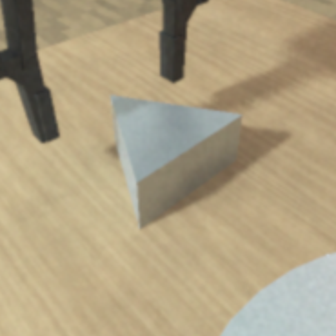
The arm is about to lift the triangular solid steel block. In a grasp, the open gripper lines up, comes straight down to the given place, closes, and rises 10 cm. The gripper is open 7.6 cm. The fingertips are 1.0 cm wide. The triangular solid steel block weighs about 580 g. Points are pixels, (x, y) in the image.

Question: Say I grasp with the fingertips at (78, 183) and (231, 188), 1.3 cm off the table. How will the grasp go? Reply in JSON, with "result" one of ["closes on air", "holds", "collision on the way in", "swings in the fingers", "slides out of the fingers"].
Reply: {"result": "slides out of the fingers"}
